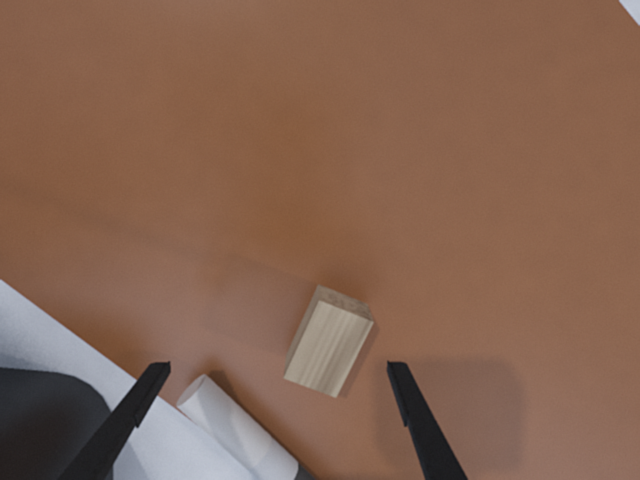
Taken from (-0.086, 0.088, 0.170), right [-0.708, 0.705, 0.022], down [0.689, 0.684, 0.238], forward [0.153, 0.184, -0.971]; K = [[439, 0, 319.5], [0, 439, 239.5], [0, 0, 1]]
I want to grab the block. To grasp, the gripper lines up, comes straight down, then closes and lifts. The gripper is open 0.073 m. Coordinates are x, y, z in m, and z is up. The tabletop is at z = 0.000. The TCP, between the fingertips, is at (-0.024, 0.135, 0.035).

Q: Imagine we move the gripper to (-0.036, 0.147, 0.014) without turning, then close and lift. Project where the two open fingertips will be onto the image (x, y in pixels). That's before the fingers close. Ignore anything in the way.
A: (232, 339) and (420, 339)

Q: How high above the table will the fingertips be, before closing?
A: 0.014 m

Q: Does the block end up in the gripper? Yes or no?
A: Yes
